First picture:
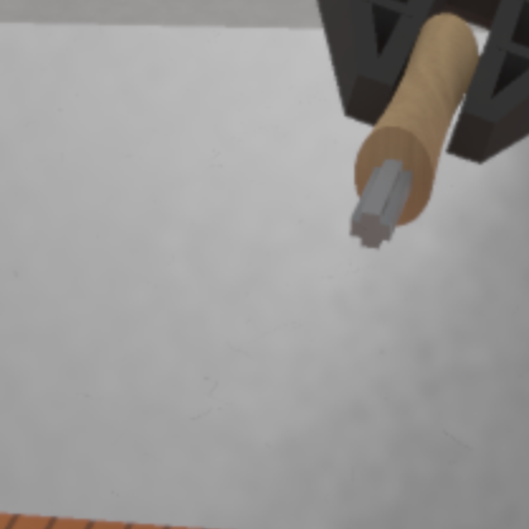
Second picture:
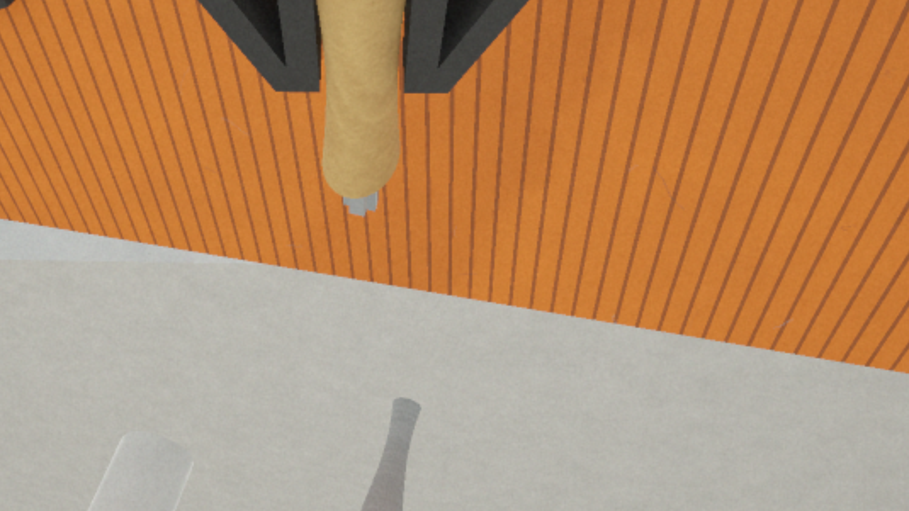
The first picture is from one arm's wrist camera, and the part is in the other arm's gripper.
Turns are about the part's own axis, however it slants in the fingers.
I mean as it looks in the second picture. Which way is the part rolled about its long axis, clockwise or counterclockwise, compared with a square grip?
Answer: clockwise
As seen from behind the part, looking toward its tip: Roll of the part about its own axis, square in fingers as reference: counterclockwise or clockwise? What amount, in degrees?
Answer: 14° clockwise
